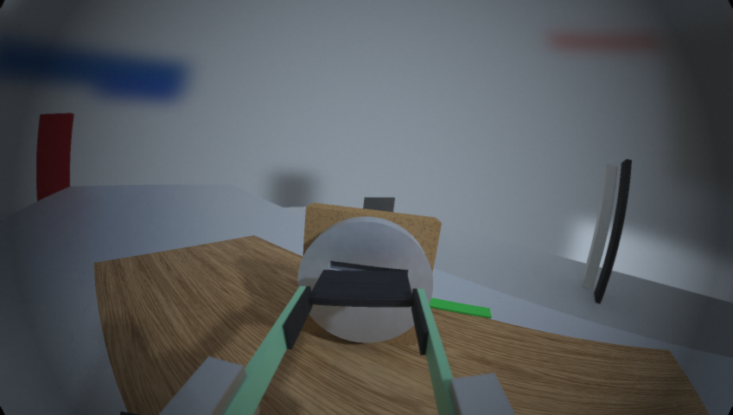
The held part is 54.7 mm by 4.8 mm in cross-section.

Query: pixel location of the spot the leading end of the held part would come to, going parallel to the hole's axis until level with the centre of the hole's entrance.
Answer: (365, 266)
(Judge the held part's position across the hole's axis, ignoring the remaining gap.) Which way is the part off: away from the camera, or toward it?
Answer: toward
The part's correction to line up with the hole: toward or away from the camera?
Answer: Away
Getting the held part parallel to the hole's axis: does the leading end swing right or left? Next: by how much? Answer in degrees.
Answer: 0 degrees
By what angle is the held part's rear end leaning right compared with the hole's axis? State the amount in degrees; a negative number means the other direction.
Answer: 0
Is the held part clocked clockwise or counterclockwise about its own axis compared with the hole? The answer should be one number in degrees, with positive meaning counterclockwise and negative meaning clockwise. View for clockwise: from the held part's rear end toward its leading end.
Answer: 7
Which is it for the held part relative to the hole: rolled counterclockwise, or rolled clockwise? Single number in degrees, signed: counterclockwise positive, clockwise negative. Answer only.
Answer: 7
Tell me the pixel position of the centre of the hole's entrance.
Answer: (368, 269)
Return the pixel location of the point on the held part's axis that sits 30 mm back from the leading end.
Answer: (361, 295)
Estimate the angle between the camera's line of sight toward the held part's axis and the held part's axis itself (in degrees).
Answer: 23 degrees
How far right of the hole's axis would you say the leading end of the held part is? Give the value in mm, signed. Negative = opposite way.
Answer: -2.2
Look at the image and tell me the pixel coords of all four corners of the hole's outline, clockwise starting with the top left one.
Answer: (329, 260), (408, 270), (406, 278), (329, 268)
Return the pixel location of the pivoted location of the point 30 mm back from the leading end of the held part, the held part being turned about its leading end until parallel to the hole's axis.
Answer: (361, 295)
